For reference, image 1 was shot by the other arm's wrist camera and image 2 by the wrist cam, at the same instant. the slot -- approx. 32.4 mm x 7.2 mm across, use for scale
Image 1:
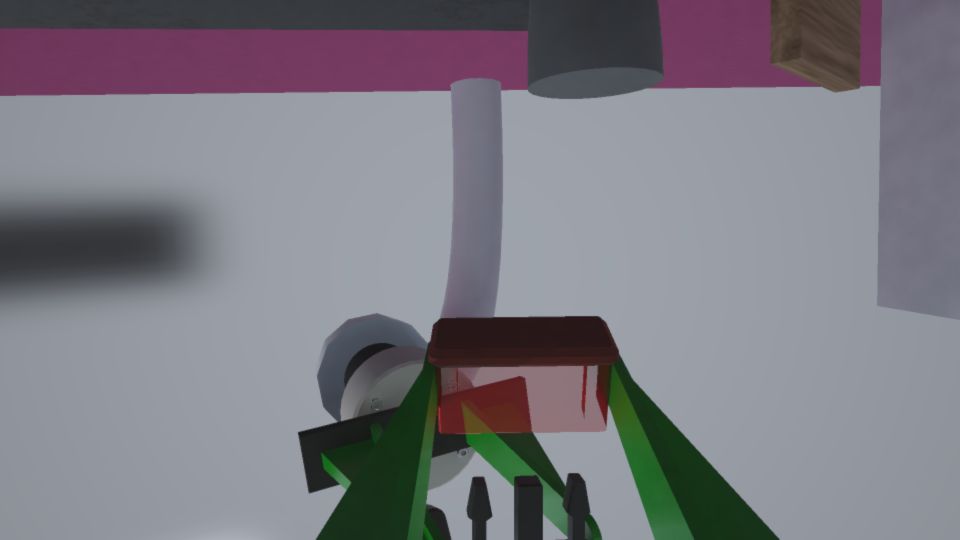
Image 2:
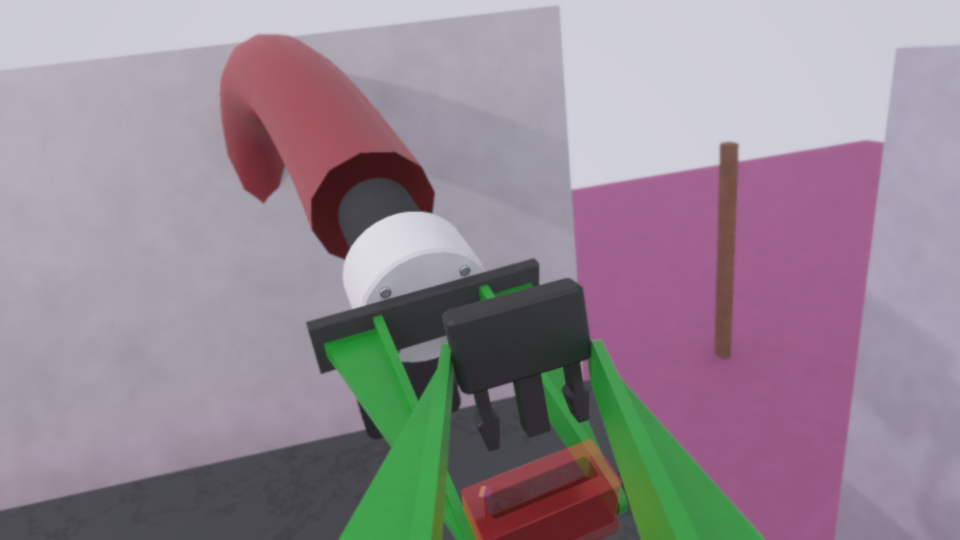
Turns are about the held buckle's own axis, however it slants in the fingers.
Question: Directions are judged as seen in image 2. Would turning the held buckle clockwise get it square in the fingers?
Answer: Yes
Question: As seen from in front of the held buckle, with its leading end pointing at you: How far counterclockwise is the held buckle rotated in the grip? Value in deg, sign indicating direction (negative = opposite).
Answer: -14
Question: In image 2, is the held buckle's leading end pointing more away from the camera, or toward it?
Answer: Away
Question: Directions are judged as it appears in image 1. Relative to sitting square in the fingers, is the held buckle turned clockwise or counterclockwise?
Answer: Clockwise
